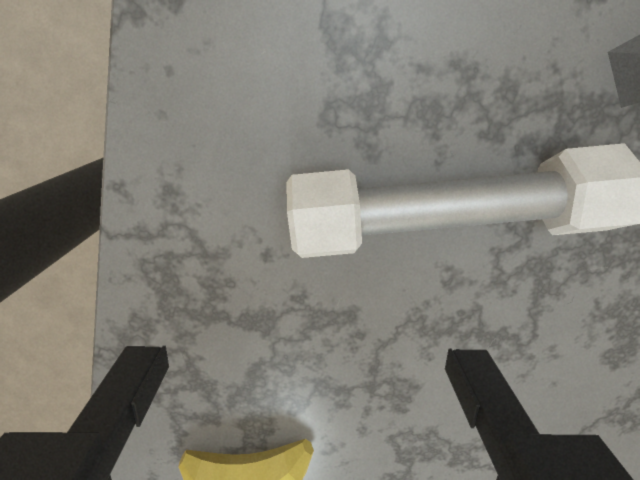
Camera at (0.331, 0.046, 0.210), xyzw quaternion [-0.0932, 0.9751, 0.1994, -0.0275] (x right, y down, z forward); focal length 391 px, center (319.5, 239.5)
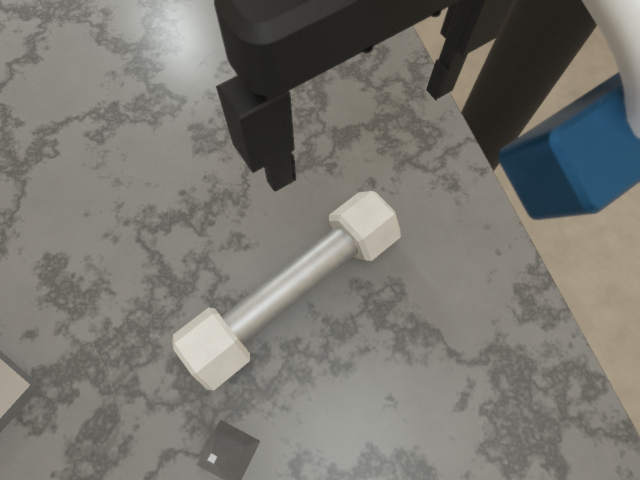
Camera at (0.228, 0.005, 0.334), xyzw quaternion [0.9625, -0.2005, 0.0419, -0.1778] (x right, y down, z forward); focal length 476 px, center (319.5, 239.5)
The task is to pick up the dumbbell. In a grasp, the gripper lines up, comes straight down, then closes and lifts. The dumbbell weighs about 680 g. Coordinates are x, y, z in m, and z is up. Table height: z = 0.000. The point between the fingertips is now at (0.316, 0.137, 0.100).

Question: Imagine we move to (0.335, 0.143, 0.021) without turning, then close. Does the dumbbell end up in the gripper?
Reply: No
